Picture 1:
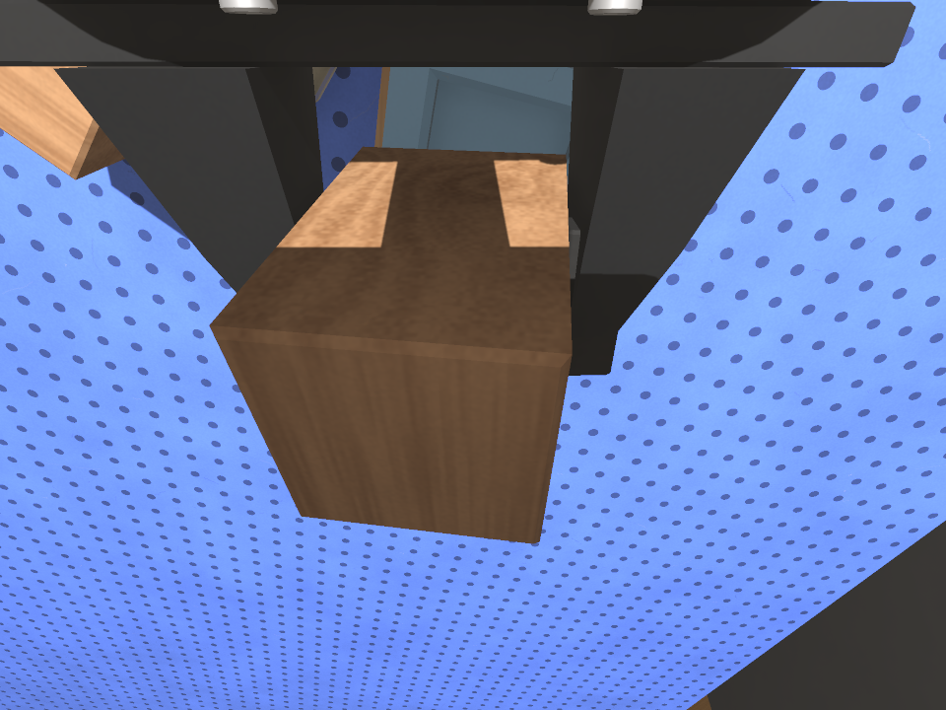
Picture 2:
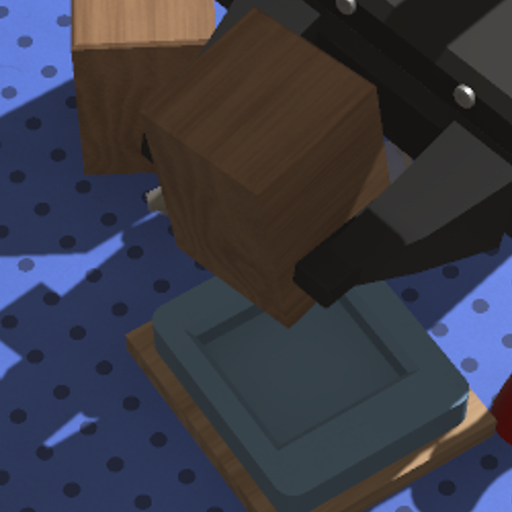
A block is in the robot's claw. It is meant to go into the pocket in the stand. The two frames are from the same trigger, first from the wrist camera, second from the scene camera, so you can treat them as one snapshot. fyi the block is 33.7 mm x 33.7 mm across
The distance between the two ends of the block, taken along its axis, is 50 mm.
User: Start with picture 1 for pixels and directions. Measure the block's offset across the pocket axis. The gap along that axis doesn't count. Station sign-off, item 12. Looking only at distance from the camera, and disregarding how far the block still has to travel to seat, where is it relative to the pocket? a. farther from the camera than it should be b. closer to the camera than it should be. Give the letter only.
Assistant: a

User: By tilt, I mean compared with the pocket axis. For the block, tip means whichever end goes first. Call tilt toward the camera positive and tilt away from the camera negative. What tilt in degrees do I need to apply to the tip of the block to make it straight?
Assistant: -6°

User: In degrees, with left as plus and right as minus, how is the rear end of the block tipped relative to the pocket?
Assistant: +5°

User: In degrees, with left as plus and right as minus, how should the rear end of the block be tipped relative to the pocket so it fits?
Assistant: -5°

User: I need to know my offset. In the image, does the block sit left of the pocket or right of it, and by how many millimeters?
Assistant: Left of it, 4.6 mm

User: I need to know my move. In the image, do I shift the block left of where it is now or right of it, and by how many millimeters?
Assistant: Right of it, 4.6 mm

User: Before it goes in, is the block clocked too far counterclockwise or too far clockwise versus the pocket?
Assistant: counterclockwise
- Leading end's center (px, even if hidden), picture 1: [465, 240]
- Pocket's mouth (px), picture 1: [492, 175]
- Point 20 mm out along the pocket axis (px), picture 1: [491, 202]
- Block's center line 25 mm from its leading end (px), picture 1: [441, 322]
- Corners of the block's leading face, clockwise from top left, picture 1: [369, 150], [560, 157], [542, 314], [392, 303]
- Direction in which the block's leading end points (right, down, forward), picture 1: [0.13, -0.67, 0.73]
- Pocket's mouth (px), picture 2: [301, 349]
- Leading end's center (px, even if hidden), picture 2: [286, 239]
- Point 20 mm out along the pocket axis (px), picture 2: [302, 301]
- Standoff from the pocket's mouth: 39.8 mm
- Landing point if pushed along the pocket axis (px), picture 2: [285, 338]
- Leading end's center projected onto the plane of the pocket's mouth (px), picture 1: [474, 177]

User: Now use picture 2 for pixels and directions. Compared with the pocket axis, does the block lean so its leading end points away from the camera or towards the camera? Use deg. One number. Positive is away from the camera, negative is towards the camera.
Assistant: 1

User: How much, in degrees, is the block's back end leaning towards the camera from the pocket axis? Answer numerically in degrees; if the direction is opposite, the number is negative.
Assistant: 1
